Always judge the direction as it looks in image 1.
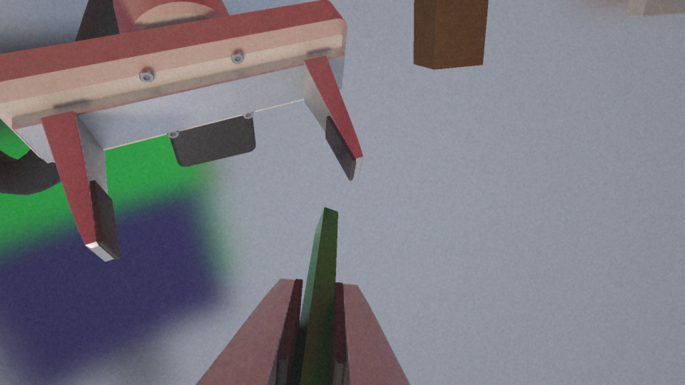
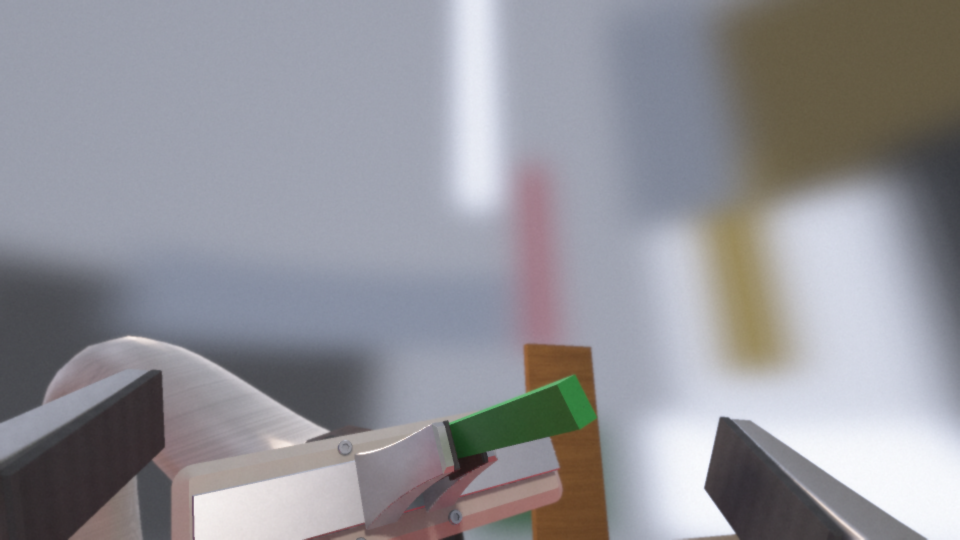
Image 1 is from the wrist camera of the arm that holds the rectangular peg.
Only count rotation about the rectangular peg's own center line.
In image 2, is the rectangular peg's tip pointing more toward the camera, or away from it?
toward
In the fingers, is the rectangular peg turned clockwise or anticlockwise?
clockwise
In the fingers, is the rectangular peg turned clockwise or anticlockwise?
clockwise
